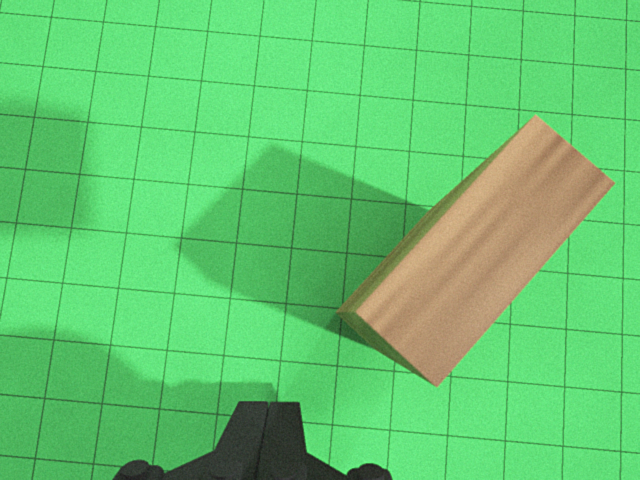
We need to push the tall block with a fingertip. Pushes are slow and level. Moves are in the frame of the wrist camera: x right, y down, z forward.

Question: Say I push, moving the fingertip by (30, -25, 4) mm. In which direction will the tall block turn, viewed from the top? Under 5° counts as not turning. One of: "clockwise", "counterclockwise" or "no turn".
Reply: counterclockwise

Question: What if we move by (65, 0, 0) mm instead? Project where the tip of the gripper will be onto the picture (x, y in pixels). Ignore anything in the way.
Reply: (553, 431)
